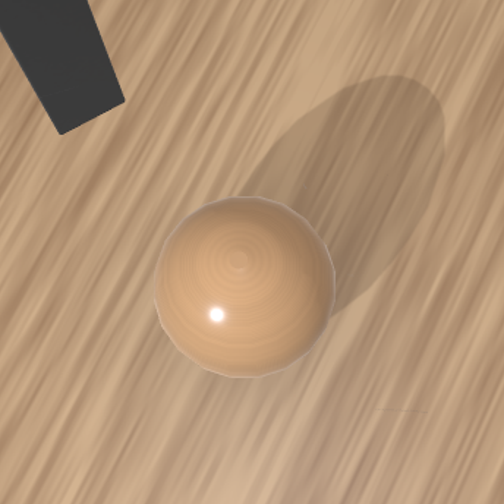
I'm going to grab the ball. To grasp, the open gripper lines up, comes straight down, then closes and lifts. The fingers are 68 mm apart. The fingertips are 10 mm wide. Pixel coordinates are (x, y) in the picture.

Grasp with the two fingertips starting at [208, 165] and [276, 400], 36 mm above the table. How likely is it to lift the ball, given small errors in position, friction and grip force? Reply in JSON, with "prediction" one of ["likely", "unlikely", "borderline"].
{"prediction": "borderline"}
